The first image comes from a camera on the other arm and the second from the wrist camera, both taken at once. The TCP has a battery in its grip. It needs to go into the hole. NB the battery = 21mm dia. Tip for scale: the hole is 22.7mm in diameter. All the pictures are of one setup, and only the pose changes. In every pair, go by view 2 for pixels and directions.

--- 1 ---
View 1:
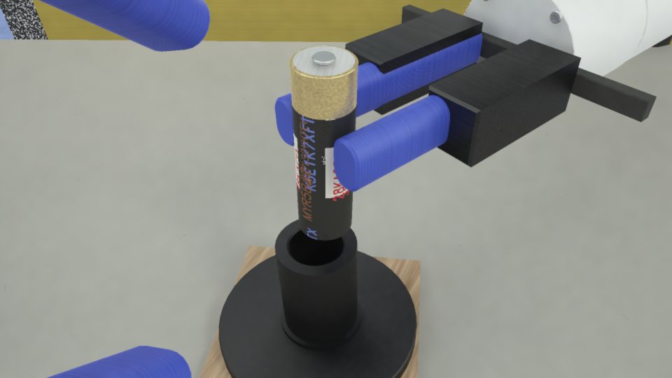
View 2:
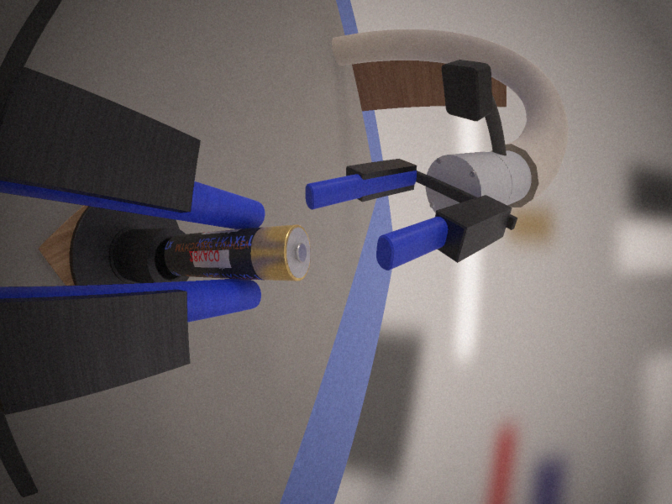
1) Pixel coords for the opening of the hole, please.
(172, 258)

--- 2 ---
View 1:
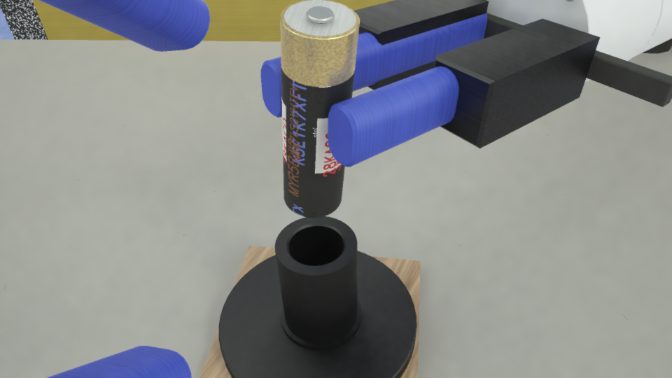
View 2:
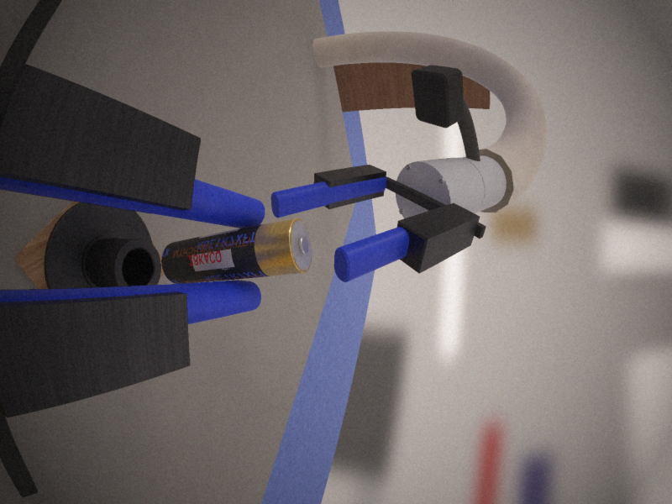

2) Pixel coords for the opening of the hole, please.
(139, 268)

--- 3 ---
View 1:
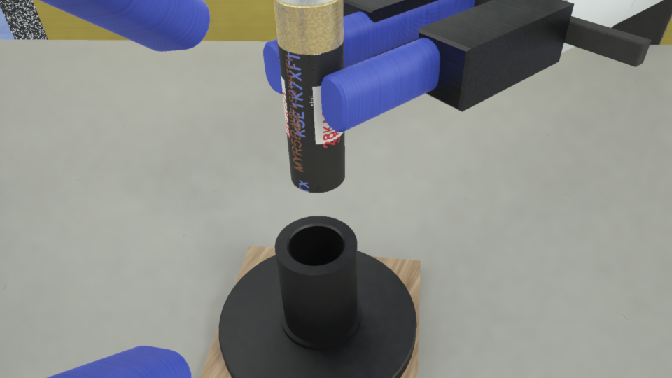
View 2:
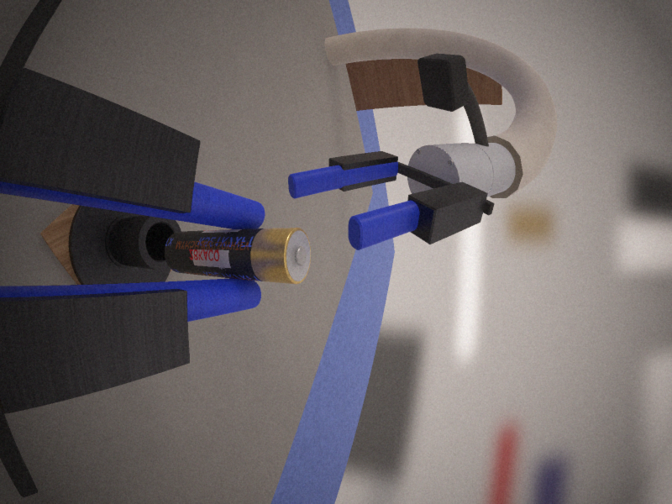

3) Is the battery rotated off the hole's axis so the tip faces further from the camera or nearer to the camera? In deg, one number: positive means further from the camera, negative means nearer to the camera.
0

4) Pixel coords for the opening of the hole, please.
(161, 241)

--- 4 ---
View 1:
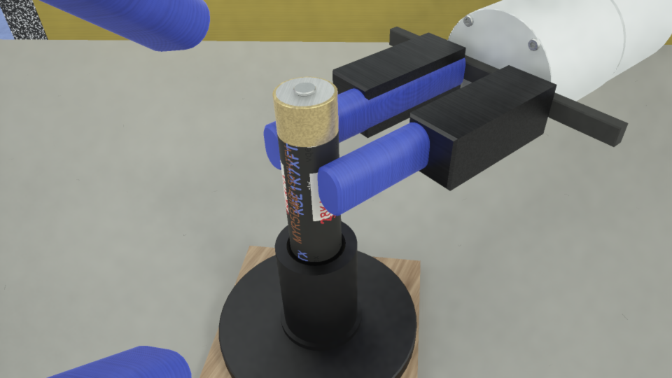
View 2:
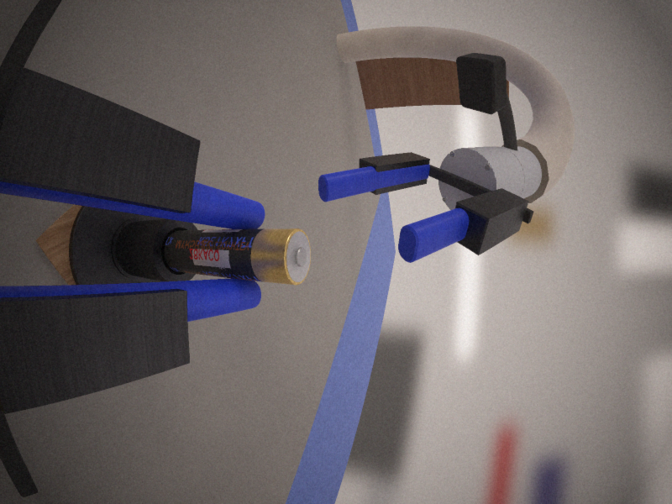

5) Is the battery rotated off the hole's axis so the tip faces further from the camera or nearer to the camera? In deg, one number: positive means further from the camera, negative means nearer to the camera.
0

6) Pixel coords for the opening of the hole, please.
(179, 251)

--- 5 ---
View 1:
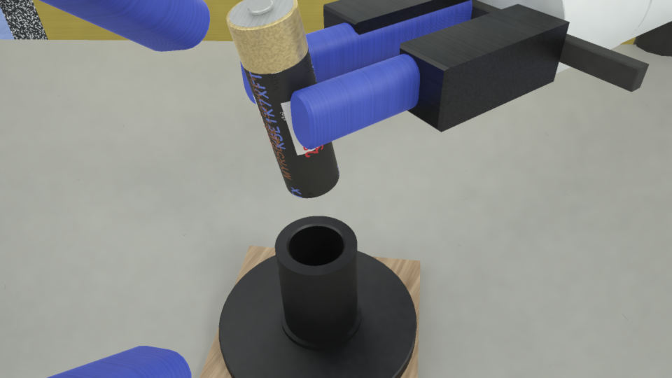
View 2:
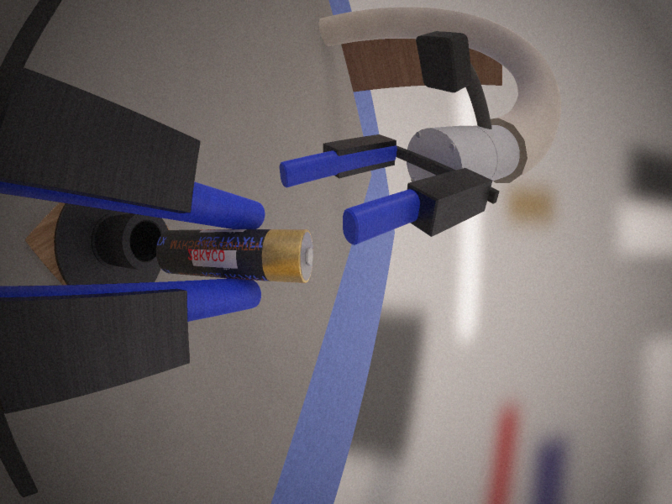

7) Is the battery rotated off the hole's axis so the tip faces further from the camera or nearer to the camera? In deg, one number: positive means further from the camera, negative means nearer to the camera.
-11

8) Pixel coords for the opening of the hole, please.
(147, 241)
